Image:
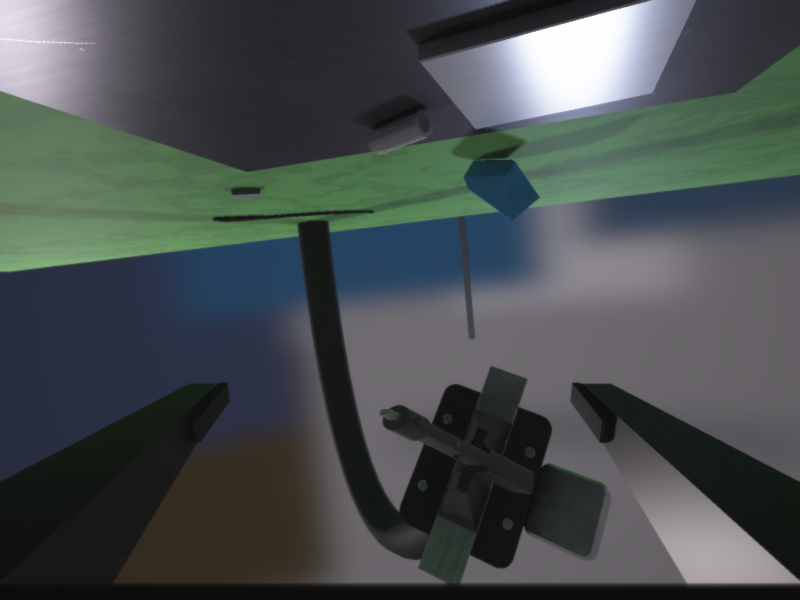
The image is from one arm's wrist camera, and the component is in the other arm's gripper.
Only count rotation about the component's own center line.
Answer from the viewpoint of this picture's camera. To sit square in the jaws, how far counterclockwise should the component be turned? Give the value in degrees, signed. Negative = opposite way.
-13
